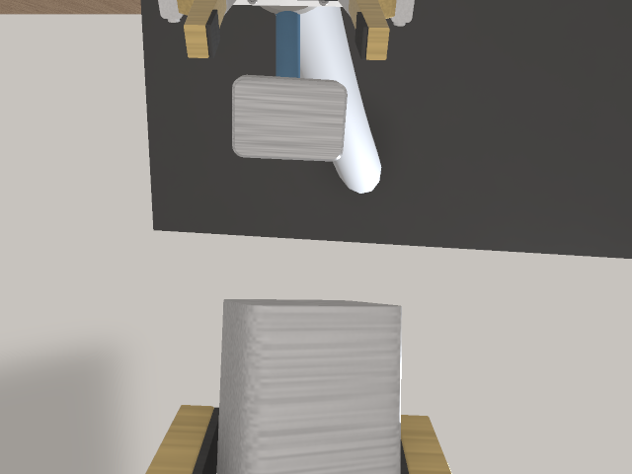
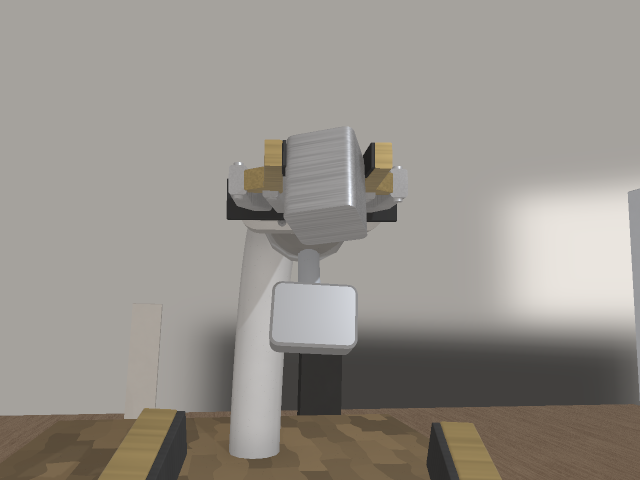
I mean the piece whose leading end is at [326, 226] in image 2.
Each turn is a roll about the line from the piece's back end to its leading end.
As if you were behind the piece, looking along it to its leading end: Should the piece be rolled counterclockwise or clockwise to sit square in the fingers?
Counterclockwise
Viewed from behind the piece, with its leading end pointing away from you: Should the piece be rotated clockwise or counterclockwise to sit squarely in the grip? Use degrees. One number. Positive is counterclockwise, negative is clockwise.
+19
